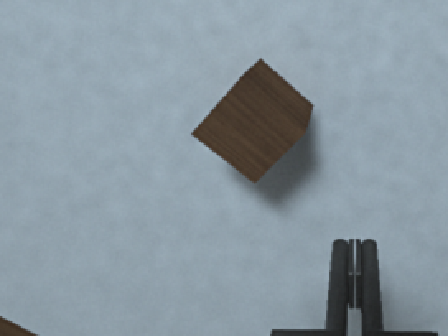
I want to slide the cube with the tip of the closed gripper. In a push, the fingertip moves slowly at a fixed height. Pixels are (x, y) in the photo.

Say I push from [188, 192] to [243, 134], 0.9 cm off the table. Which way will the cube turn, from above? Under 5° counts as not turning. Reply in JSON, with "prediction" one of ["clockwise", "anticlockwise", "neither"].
{"prediction": "neither"}
